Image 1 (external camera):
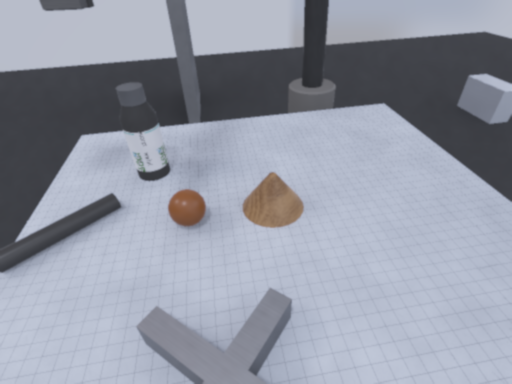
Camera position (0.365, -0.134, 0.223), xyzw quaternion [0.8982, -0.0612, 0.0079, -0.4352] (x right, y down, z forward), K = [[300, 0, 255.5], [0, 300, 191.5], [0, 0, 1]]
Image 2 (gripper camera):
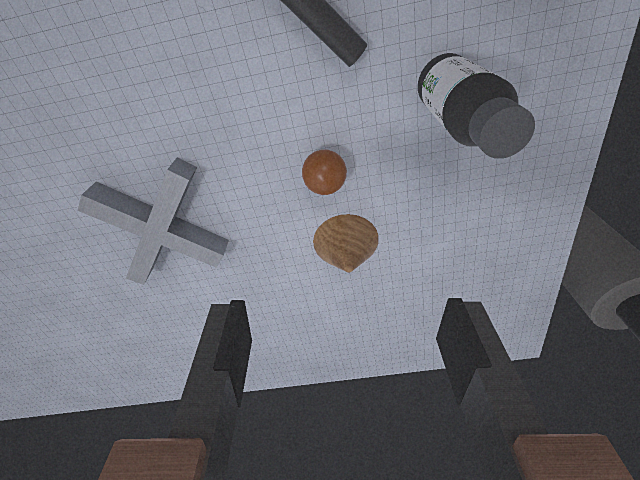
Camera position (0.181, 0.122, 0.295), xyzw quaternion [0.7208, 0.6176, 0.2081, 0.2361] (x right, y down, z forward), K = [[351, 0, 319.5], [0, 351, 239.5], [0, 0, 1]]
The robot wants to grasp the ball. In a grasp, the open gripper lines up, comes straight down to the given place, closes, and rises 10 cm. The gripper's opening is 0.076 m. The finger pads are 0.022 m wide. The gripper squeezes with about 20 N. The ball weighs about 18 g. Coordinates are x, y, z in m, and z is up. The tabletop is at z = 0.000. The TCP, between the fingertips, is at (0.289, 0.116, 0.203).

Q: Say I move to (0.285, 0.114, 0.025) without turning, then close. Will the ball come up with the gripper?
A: No

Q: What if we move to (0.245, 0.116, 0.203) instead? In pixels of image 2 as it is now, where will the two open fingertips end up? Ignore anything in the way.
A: (211, 229) and (448, 227)

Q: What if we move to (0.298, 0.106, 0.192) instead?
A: (235, 316) and (409, 314)

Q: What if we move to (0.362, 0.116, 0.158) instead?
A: (291, 341) and (414, 340)

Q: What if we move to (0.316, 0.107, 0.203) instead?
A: (245, 362) and (416, 360)
